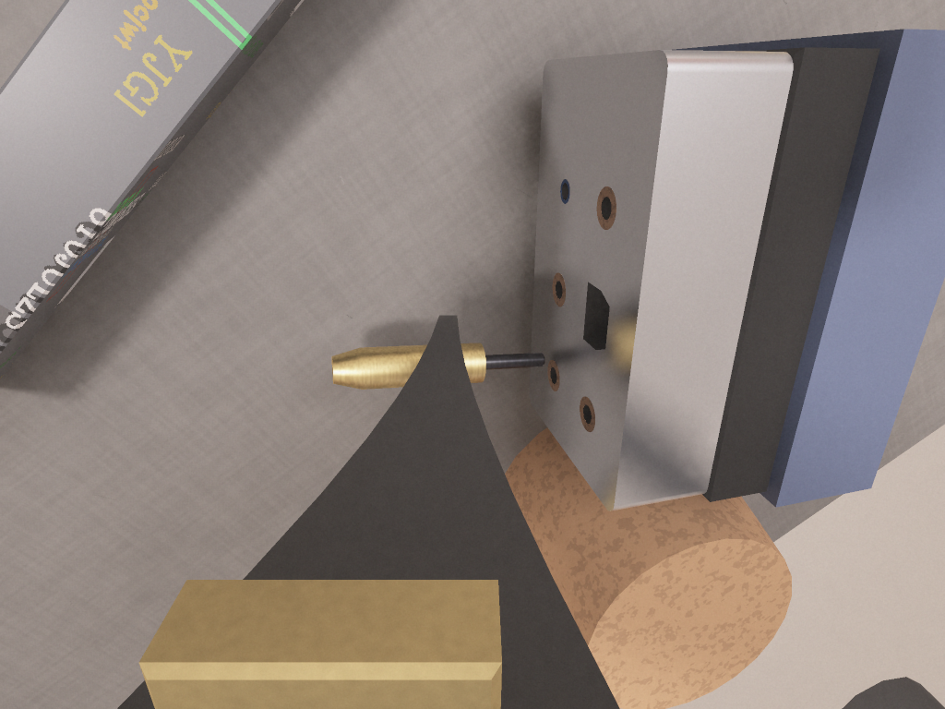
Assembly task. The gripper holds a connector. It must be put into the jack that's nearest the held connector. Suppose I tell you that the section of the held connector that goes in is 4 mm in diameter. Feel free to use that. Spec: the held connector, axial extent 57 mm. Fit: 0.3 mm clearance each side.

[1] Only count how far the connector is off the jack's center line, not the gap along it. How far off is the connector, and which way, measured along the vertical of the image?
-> 5 mm toward the top
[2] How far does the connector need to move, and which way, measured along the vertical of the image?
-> 5 mm toward the bottom
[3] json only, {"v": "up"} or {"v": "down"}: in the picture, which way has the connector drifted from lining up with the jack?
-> {"v": "up"}
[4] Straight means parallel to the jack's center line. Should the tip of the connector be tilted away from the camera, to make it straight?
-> No
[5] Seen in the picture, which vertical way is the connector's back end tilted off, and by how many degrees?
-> Up, 4°
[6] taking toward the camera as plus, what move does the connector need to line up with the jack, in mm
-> +2 mm
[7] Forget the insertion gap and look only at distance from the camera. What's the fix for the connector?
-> Move it toward the camera.
